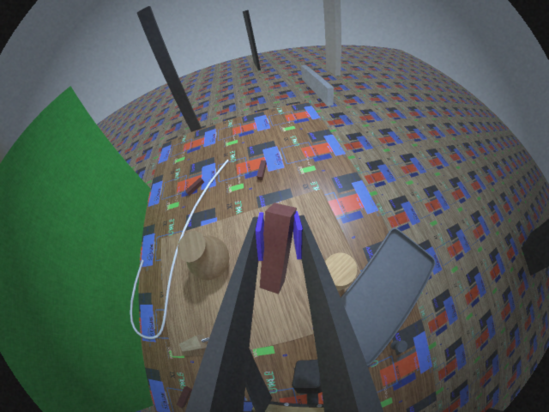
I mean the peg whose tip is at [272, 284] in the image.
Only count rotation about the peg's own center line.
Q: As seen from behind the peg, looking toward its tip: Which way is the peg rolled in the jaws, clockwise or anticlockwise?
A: Clockwise

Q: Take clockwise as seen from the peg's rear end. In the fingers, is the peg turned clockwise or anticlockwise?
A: Clockwise

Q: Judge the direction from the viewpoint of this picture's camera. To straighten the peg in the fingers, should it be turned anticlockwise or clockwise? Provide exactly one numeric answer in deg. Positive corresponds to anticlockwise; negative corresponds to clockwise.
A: 20

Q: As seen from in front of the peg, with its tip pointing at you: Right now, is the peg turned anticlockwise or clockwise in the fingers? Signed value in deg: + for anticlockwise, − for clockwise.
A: 20
